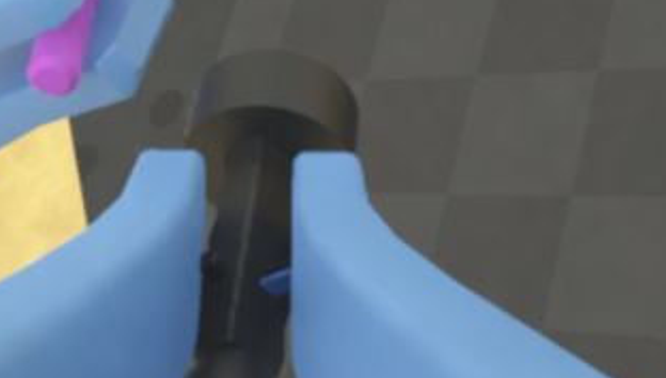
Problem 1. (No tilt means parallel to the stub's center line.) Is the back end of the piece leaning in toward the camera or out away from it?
away

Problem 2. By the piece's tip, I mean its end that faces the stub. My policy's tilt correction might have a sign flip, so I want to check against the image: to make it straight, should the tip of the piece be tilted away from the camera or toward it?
The tip should be tilted away from the camera.

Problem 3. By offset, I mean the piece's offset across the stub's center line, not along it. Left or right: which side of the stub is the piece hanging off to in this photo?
right

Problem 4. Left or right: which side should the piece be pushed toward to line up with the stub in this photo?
left

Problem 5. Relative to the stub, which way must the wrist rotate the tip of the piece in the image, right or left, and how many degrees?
Left, 2 degrees

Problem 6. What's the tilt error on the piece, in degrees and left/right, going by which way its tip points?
2° right

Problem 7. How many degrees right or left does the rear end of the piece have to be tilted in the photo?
2° right.
